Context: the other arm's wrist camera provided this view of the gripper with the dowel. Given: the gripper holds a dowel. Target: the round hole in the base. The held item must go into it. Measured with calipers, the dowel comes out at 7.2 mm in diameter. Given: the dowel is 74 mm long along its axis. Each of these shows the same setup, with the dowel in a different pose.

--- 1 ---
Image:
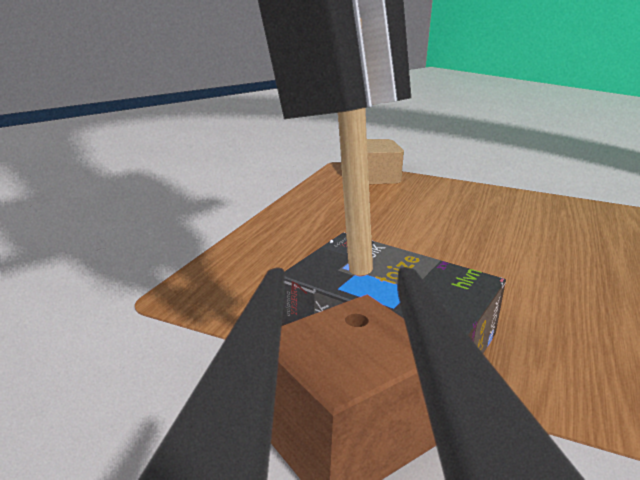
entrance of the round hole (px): [356, 320]
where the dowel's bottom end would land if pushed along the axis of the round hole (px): [357, 329]

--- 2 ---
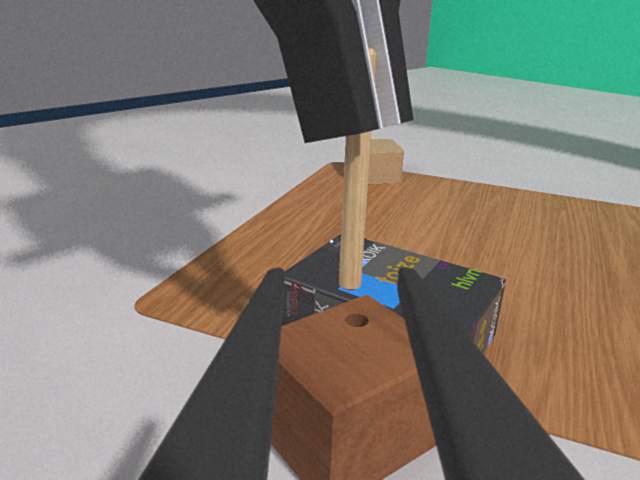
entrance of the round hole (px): [356, 320]
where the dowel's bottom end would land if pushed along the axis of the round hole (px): [348, 316]

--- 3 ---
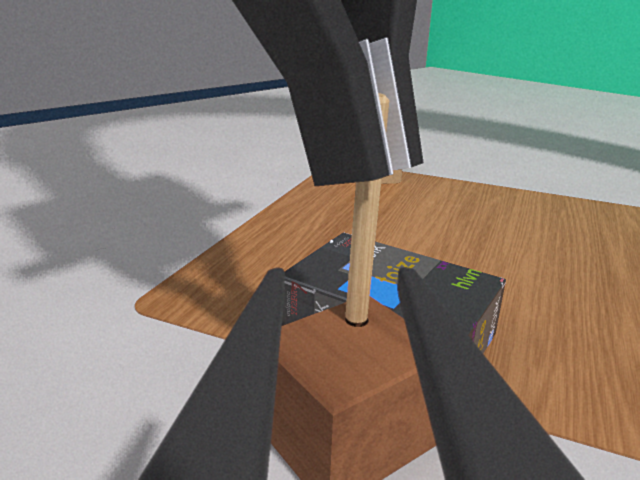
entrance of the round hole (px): [356, 320]
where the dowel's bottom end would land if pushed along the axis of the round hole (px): [356, 319]

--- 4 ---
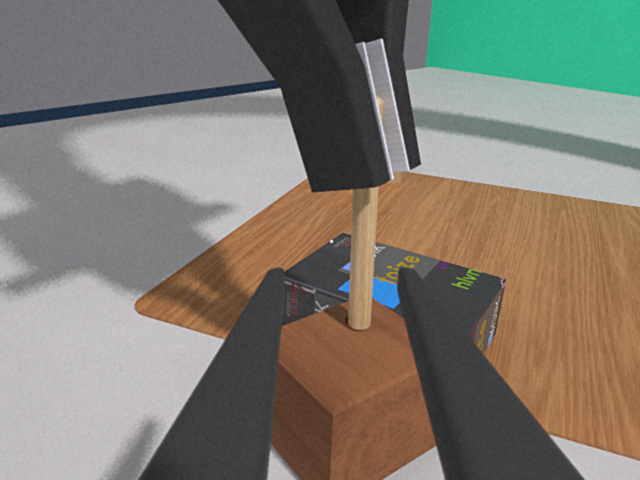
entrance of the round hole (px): [356, 320]
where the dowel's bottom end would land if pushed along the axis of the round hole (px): [359, 326]

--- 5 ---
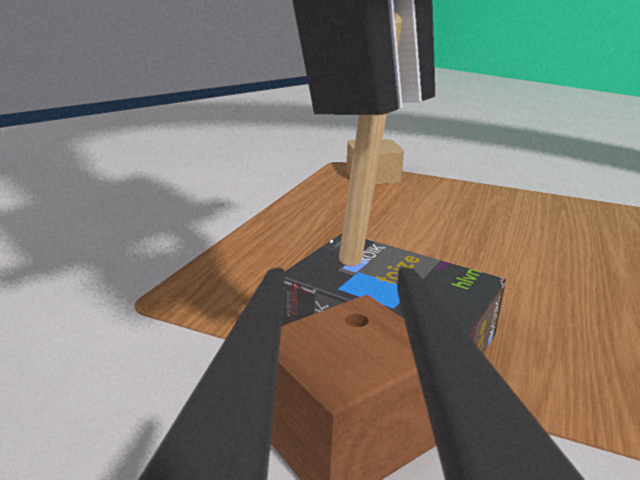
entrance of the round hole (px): [356, 320]
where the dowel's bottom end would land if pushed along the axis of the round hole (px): [346, 320]

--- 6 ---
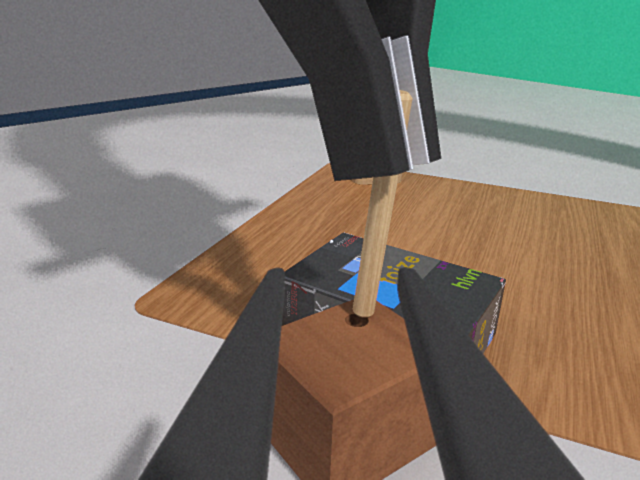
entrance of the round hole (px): [356, 320]
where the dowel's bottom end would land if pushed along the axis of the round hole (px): [362, 315]

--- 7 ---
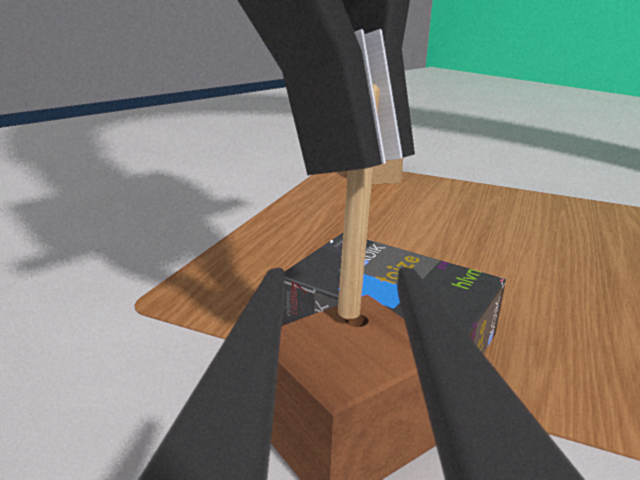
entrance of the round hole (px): [356, 320]
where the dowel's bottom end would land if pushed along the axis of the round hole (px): [348, 321]

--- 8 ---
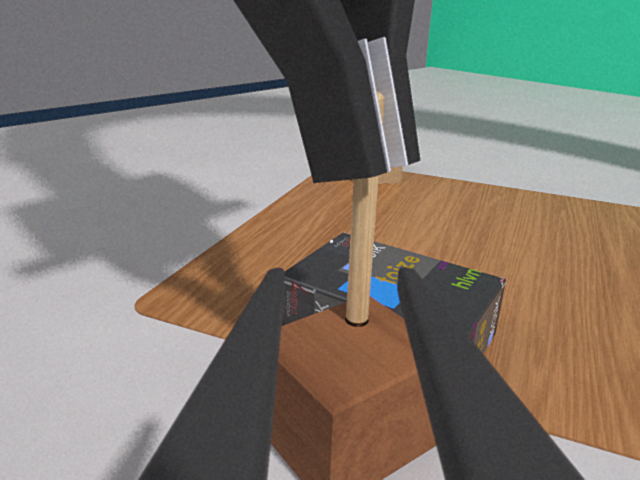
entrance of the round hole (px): [356, 320]
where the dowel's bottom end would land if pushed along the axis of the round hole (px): [356, 320]
